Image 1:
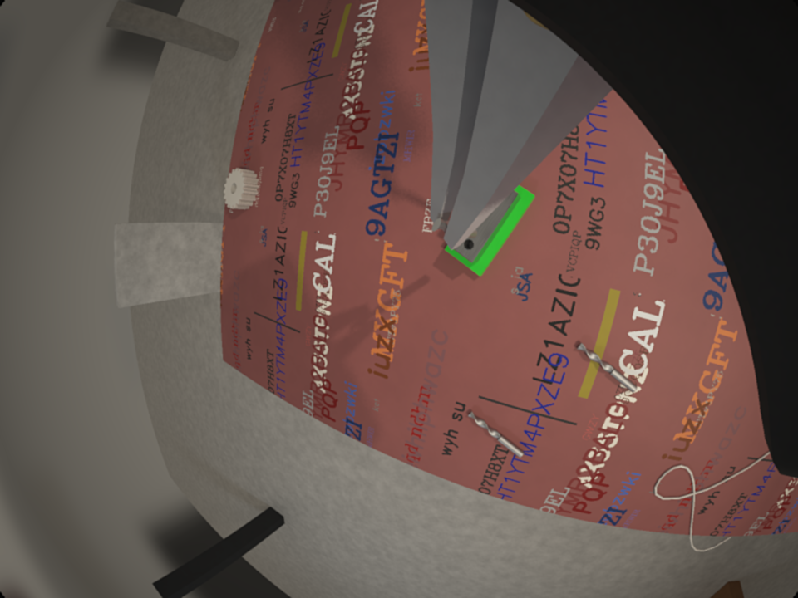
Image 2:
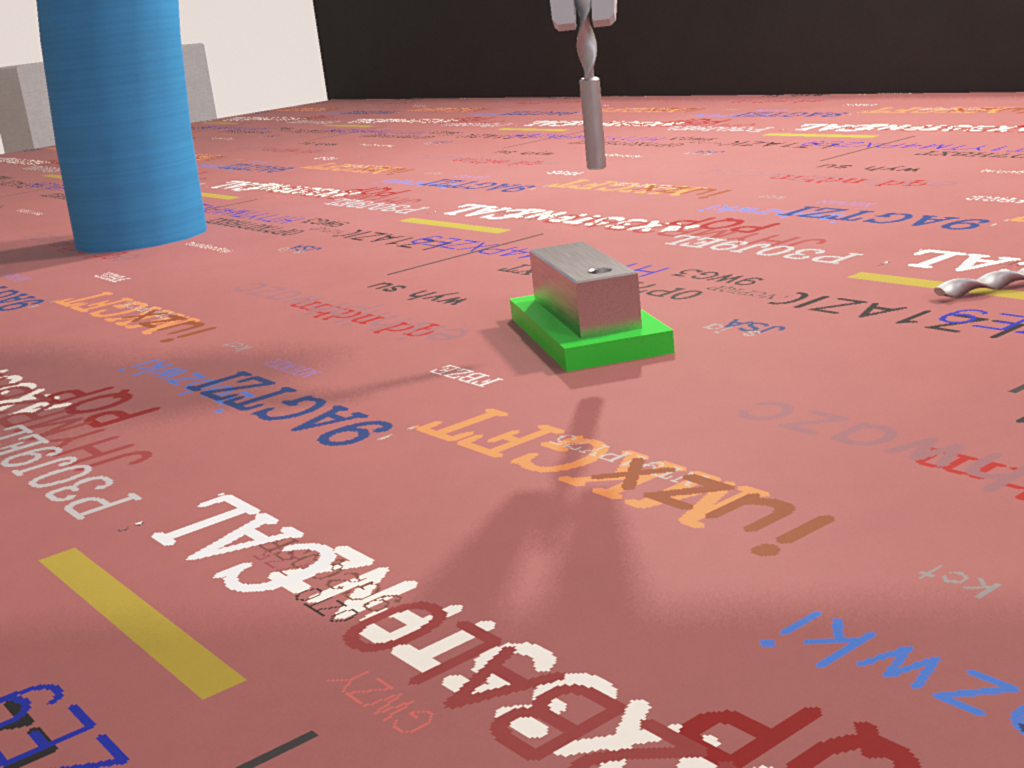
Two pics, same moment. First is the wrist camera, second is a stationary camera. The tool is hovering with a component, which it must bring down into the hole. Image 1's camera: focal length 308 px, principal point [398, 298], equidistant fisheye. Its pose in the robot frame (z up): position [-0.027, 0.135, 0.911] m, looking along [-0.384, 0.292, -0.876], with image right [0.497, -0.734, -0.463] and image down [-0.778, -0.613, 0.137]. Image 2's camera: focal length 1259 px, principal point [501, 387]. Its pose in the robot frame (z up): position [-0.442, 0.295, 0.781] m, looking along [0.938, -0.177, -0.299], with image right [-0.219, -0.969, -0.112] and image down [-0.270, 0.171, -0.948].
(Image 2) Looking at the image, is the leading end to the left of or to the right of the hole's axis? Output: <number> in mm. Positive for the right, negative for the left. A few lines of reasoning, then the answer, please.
Leading end at [596, 168], hole at [599, 270]
Gap along the axis ≈ 31.2 mm
Pushed straight in, it lands at [605, 262]
Its miss has a component of 6.2 px to the right
Scale that way ≈ 3.05 px/mm
Offset = 6.2 / 3.05 = 2.0 mm
=> 2.0
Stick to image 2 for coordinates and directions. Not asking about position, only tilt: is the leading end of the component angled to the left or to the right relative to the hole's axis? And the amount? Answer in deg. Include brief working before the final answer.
Leading end at [596, 168]
50 mm back along its center line: [583, 9]
If it were straight, that would be at [582, 10]
The difference has a component of 1.2 px to the right
At about 3.19 px/mm, that's 1.2 / 3.19 = 0.4 mm
Its back end leans asin(0.4 / 50) = 0° that way
=> 0 deg
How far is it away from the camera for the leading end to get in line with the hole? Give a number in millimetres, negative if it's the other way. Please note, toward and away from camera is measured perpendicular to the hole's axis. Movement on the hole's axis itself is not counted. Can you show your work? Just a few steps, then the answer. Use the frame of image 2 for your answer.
Image 2: leading end at [596, 168], hole at [599, 270]
Image 1: leading end at [472, 233], hole at [468, 244]
Let g be the gap along the axis, d the offset away from image 2's camera, and s the offset to the right in image 2
s ≈ 2.0 mm
In image 2 it looks 33.1 mm out along the axis: 0.98 g + 0.22 d = 33.1
In image 1 it looks -1.7 mm out along the axis: 0.25 g - 0.68 d - 0.69 s = -1.7
Solving: g = 31.1 mm, d = 11.9 mm
=> -11.9
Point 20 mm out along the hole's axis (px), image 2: [594, 209]
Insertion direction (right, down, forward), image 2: [0.11, 0.95, 0.30]
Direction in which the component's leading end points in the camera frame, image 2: [0.10, 0.95, 0.30]
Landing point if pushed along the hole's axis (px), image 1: [482, 236]
